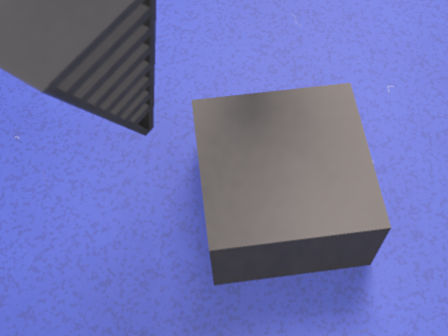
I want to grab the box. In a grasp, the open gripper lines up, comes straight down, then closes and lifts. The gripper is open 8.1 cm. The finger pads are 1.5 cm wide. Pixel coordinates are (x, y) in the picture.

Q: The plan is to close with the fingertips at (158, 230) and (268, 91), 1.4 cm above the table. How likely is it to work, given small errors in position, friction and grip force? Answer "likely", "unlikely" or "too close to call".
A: unlikely
